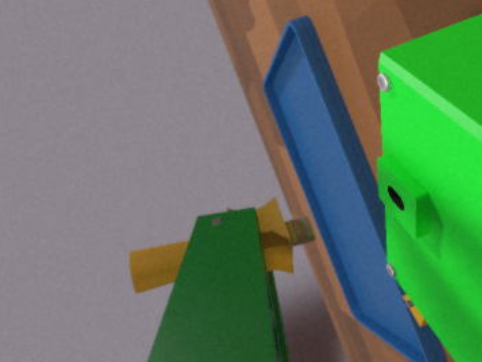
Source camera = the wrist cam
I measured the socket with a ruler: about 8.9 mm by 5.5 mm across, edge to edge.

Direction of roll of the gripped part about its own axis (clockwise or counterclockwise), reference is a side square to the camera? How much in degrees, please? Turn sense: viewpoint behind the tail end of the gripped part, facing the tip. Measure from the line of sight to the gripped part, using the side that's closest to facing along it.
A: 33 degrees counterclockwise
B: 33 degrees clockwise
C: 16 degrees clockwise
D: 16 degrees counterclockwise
A

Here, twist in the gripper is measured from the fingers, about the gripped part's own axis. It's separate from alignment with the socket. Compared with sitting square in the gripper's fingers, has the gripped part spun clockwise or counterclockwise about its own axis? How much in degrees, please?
clockwise, 9 degrees

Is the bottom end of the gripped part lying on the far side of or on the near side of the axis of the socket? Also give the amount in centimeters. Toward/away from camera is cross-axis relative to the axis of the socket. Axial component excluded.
near side, 0.13 cm

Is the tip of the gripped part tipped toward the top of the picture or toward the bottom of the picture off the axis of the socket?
down

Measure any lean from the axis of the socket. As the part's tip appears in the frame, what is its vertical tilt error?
Tip tilted down
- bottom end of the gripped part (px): [311, 228]
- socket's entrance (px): [395, 198]
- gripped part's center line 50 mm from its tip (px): [136, 271]
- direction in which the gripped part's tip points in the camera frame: [0.97, -0.23, 0.04]
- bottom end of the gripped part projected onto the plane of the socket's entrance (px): [396, 194]
